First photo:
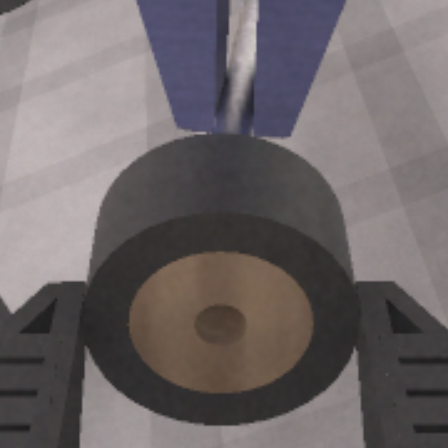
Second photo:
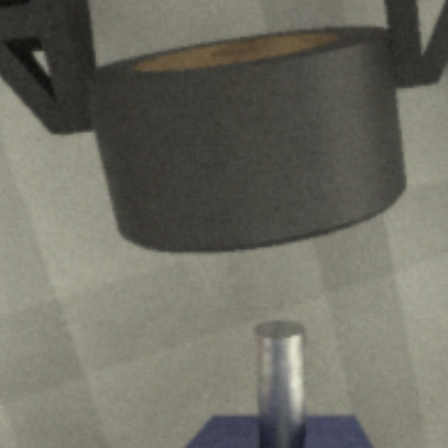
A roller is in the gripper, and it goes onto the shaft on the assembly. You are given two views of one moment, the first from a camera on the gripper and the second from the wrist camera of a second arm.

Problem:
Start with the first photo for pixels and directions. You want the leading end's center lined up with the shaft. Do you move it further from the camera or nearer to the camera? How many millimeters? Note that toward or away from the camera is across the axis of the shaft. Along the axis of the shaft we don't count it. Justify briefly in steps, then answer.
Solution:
The first photo: leading end at (220, 234), shaft at (223, 166)
The second photo: leading end at (264, 210), shaft at (279, 329)
Let g be the gap along the axis, d the offset away from the first photo's camera, and s the offset to the right in the first photo
s ≈ 1.3 mm
In the first photo it looks 7.9 mm out along the axis: 0.57 g + 0.82 d - 0.01 s = 7.9
In the second photo it looks 12.1 mm out along the axis: 0.93 g + 0.35 d + 0.09 s = 12.1
Solving: g = 12.5 mm, d = 0.9 mm
Answer: nearer, 0.9 mm

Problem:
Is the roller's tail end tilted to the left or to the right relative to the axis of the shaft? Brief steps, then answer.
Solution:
Leading end at (220, 234)
10 mm back along its center line: (220, 290)
If it were straight, that would be at (209, 289)
The difference has a component of 11.5 px to the right
At about 9.06 px/mm, that's 11.5 / 9.06 = 1.3 mm
Its tail end leans asin(1.3 / 10) = 7° that way, so its leading end points to the left
Answer: right
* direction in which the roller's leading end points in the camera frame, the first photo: [0.01, -0.45, 0.89]
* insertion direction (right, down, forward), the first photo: [0.14, -0.44, 0.89]
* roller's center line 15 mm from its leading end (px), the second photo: (237, 56)
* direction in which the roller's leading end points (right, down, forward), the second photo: [0.13, 0.89, 0.44]
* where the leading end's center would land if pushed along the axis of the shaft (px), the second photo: (269, 325)
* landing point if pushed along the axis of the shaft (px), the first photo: (232, 174)
